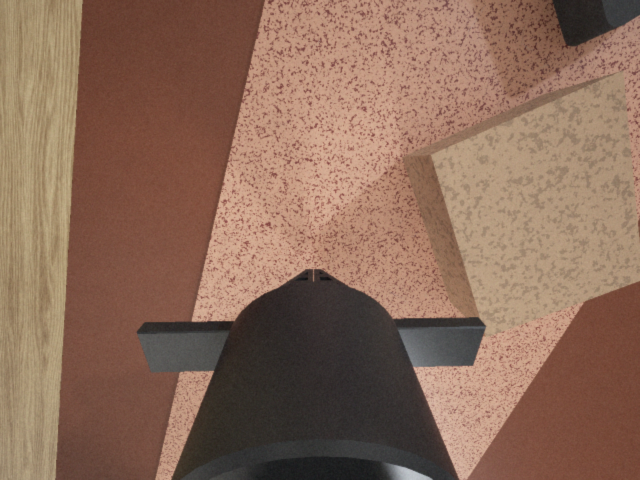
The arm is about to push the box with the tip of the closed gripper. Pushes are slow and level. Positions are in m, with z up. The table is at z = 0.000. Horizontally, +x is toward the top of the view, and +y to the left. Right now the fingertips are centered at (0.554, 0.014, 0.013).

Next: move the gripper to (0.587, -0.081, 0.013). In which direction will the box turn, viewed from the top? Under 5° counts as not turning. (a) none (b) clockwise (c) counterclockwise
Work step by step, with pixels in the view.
The push goes from (313, 280) to (496, 219).
In the view, it goes mostly right.
The center of mass is at (515, 214). Projected to the push's height, it's at (507, 212).
The push's line passes through the center of mass.
Pushing right, through the center of mass, slides it with almost no turn.
Answer: a

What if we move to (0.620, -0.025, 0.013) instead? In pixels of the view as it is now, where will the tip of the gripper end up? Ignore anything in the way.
(394, 152)

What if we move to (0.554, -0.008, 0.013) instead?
(353, 279)

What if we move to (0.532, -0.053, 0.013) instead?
(431, 314)

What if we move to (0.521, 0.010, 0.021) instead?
(320, 341)
